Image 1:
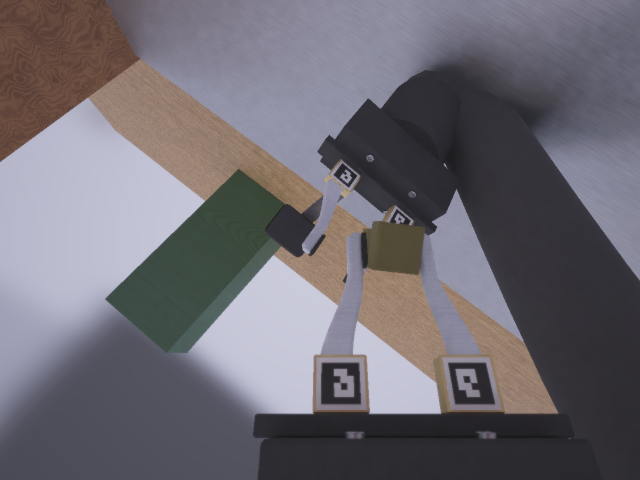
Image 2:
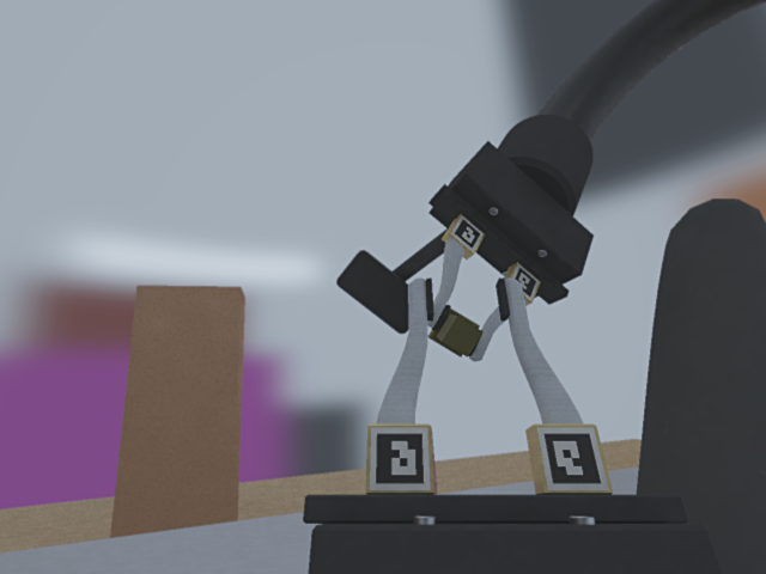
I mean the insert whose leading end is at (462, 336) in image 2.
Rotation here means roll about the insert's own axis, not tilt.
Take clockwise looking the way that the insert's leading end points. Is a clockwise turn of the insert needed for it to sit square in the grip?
no
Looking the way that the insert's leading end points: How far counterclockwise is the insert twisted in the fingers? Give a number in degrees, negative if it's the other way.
-7
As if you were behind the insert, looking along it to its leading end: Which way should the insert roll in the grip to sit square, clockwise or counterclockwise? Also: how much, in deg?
counterclockwise, 7°
